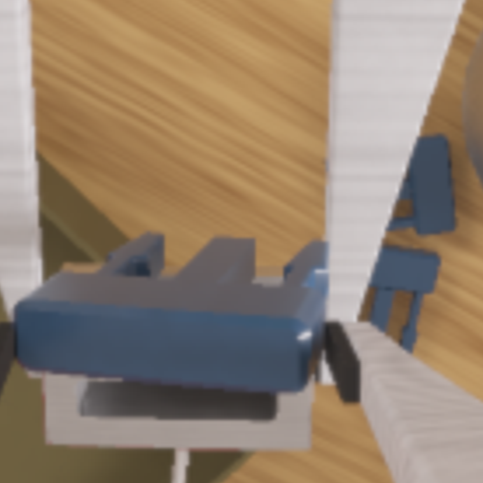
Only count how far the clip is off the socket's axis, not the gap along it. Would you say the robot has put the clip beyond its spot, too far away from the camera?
No
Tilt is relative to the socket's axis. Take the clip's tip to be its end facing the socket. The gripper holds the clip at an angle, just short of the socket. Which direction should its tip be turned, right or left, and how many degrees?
Left, 12 degrees
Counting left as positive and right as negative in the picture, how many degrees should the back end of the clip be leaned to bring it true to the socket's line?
-12°
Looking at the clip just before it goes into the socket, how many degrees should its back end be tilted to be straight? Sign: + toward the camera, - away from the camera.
-3°
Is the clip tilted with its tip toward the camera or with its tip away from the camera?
It's tilted 3° with its tip away from the camera.
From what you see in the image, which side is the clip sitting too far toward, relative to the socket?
The right
